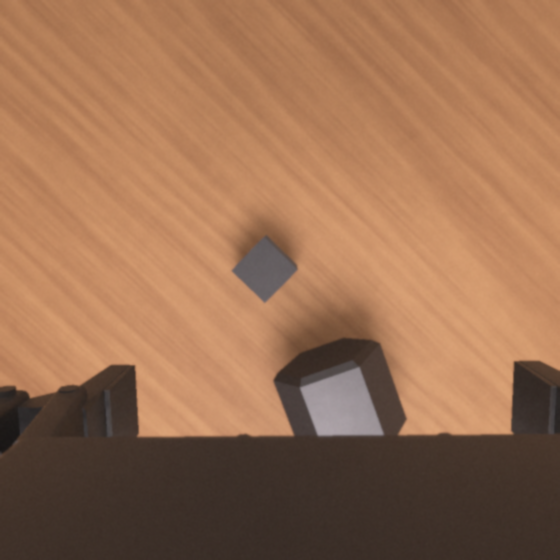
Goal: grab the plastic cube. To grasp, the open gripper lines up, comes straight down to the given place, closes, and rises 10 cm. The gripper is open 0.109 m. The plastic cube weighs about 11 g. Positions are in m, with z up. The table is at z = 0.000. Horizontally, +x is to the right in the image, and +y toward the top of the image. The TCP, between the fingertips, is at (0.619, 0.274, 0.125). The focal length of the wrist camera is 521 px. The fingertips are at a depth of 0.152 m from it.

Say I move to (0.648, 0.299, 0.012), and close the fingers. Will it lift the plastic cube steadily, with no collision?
No

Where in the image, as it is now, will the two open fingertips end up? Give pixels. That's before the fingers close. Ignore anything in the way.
(260, 270) and (479, 267)

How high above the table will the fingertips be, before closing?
0.012 m

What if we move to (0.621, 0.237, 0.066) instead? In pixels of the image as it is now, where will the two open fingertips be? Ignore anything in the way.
(187, 434) and (451, 432)
